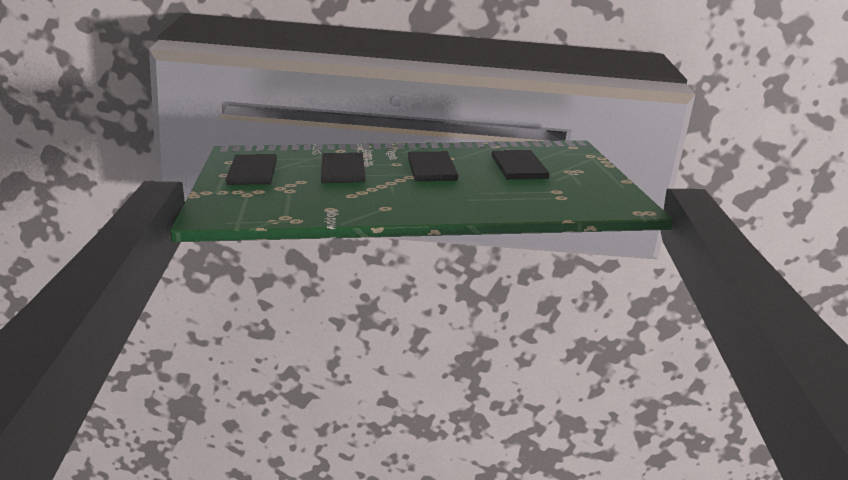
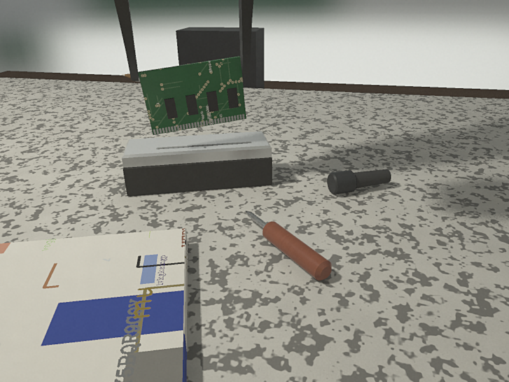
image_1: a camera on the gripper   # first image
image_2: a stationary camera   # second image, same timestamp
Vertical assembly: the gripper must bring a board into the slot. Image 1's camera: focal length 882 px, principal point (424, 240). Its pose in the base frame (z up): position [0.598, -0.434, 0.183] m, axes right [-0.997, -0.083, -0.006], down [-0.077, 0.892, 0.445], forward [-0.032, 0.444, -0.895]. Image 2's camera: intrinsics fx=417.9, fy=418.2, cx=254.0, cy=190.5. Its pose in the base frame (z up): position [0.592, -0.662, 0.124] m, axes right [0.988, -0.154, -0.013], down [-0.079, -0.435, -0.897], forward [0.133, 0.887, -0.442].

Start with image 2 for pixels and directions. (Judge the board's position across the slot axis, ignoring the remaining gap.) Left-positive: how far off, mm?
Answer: 2.1 mm
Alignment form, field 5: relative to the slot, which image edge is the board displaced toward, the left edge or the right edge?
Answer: Left edge
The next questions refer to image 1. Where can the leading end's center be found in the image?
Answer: (404, 147)
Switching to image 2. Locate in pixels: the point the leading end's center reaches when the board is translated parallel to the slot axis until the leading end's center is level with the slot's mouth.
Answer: (201, 145)
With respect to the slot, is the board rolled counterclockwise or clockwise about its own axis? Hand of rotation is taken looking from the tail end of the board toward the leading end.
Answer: counterclockwise
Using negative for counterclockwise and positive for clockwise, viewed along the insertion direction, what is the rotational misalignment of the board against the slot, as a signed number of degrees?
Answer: -4°
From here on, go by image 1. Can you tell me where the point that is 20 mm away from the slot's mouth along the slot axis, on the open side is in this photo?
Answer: (390, 162)
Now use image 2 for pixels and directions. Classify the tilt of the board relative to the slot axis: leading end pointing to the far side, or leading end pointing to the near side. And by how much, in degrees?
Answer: 7° to the far side
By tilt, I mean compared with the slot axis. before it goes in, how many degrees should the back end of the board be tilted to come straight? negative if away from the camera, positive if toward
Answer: -7°
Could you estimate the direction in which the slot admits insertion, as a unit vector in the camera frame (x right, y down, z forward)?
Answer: [0.01, 0.90, 0.44]
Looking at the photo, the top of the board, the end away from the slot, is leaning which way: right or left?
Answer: left
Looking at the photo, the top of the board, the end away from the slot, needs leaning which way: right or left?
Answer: right
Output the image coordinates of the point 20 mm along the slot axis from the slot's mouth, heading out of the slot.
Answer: (202, 117)
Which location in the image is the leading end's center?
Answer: (200, 126)
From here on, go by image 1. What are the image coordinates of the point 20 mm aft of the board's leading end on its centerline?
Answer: (413, 179)
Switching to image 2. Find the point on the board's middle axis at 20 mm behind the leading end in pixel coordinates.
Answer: (195, 99)
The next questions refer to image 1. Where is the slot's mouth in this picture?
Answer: (394, 124)
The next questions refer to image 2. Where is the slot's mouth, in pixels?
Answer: (204, 145)
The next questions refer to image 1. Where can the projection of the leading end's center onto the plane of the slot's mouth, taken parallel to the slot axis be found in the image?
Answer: (406, 121)
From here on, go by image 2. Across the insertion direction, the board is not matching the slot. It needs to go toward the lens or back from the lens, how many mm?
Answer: Back from the lens, 0.8 mm.
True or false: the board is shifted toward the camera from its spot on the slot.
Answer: True
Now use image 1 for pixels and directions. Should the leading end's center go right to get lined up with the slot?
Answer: no
